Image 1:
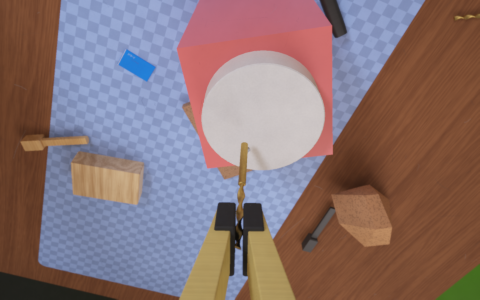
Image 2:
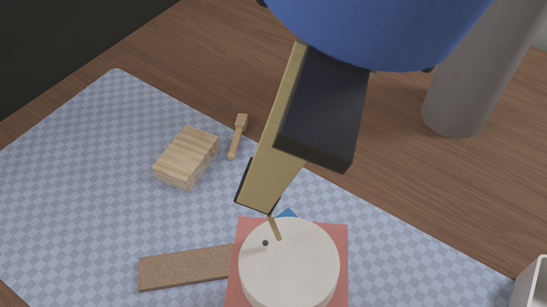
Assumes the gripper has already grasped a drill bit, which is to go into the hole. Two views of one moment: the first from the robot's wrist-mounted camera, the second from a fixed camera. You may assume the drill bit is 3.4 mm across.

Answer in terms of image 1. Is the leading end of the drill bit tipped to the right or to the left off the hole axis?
right

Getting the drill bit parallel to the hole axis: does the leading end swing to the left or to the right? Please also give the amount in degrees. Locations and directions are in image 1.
3° left

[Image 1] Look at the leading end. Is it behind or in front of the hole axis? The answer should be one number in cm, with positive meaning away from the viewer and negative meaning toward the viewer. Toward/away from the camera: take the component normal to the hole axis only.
-0.84

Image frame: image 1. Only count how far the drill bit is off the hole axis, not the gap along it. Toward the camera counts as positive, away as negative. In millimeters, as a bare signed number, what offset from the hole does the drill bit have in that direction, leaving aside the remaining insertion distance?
8.4

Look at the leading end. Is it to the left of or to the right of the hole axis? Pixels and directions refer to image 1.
left

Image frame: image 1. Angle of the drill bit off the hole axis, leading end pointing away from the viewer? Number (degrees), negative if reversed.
-14
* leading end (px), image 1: (244, 144)
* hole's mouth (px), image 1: (246, 150)
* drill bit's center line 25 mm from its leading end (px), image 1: (241, 188)
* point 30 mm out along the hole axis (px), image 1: (246, 190)
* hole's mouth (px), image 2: (265, 242)
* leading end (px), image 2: (279, 239)
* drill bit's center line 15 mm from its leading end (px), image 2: (273, 224)
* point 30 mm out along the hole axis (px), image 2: (263, 217)
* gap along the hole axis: 0.71 cm
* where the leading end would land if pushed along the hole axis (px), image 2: (279, 244)
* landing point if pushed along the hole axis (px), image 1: (244, 136)

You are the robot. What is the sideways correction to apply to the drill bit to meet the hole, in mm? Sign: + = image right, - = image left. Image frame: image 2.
-8.2 mm

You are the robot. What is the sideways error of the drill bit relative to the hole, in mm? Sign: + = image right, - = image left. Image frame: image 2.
+8.2 mm
